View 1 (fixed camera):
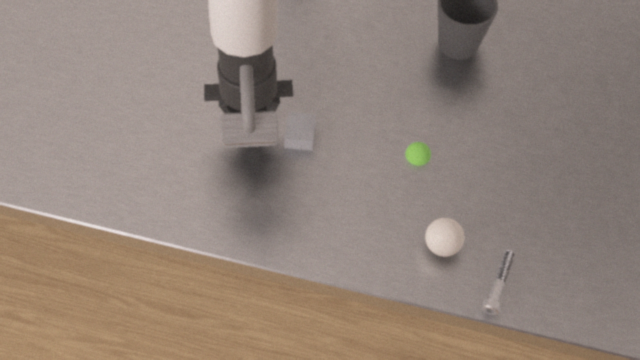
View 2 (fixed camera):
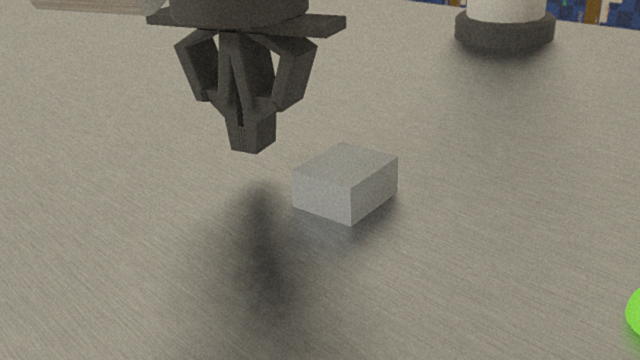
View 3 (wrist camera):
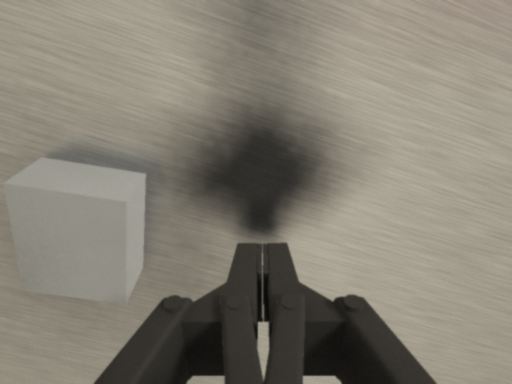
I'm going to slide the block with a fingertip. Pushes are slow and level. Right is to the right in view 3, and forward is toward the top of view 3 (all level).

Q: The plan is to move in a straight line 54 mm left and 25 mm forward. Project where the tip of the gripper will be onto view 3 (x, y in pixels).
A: [82, 201]

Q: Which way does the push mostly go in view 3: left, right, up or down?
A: left

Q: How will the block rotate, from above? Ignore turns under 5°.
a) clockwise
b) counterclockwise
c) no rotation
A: b
